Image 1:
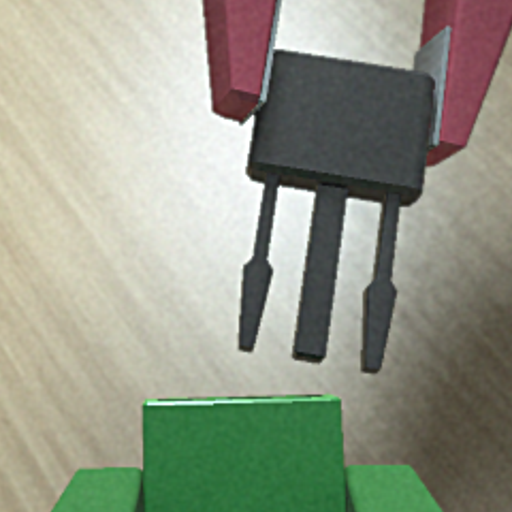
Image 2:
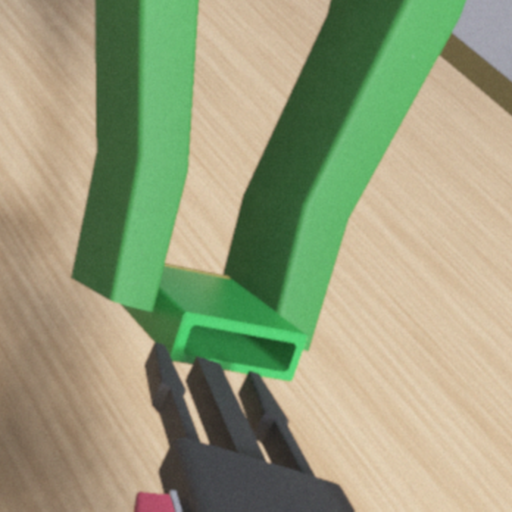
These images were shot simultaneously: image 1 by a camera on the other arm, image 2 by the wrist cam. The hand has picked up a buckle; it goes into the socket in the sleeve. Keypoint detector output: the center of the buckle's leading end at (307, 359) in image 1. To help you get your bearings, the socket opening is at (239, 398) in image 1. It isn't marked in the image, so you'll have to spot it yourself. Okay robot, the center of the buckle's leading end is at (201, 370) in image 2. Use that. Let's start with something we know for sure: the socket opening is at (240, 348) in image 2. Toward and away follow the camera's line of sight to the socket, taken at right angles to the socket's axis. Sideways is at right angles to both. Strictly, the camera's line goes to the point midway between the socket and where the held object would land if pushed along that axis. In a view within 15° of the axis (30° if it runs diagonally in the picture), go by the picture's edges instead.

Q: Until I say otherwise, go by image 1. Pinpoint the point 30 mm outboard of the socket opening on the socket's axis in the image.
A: (232, 187)
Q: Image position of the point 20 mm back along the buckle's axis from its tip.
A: (326, 228)
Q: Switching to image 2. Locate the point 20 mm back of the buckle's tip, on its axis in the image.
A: (235, 447)
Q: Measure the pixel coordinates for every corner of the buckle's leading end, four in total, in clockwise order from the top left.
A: (154, 341), (260, 373), (248, 398), (143, 366)
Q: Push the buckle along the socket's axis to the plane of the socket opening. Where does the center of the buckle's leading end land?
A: (188, 356)
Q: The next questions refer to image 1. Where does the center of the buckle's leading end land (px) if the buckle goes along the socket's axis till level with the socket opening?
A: (309, 395)
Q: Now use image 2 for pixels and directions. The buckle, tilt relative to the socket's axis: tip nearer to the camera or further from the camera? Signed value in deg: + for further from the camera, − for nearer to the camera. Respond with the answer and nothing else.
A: +6
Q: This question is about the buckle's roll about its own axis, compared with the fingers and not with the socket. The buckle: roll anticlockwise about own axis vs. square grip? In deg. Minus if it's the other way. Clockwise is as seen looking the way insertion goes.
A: -13
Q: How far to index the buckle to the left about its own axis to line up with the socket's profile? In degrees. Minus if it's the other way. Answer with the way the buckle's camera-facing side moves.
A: +1
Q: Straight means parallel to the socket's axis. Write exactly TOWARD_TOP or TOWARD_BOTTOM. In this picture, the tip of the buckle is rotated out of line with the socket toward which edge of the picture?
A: TOWARD_TOP
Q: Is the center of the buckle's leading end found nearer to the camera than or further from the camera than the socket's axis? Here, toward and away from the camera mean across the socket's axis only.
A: nearer
